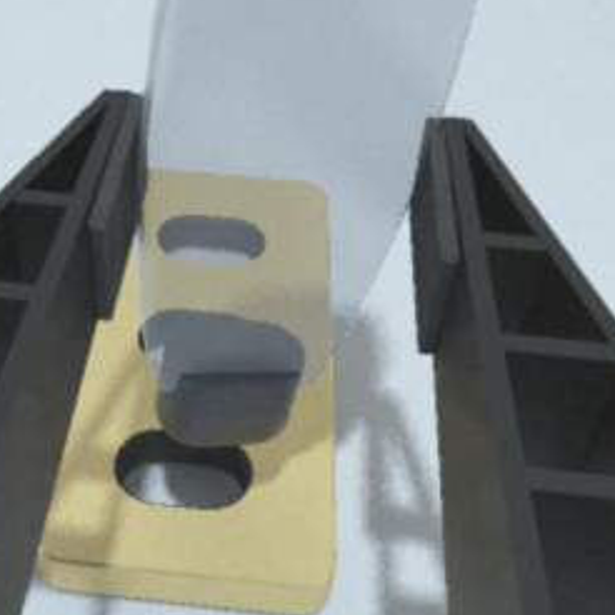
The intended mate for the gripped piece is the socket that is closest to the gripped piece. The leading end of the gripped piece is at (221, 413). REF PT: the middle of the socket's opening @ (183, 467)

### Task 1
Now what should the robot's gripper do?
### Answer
Tilt the gripped piece's rear end 6° left and 3° toward the camera, pivoting on its tip. Roll it 15° clockwise, as seen from its rear end. Shift the gripped piece 4.2 mm left and 1.7 mm away from the camera. Then push it straight in.
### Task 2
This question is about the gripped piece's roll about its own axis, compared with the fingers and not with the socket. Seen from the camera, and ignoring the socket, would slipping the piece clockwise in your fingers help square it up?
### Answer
Yes
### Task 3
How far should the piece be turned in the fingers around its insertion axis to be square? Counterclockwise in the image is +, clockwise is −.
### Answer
-17°
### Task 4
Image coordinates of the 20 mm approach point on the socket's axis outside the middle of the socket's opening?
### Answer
(188, 362)
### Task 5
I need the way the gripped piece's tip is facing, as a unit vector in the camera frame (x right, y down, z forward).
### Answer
[-0.13, 0.80, 0.58]
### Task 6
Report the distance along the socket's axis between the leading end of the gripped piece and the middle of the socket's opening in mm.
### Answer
13.3 mm
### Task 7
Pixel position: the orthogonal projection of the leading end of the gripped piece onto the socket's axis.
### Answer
(186, 400)
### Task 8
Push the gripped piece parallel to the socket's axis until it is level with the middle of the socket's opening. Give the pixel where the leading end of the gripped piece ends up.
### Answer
(215, 481)
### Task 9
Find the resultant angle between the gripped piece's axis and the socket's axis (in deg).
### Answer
7
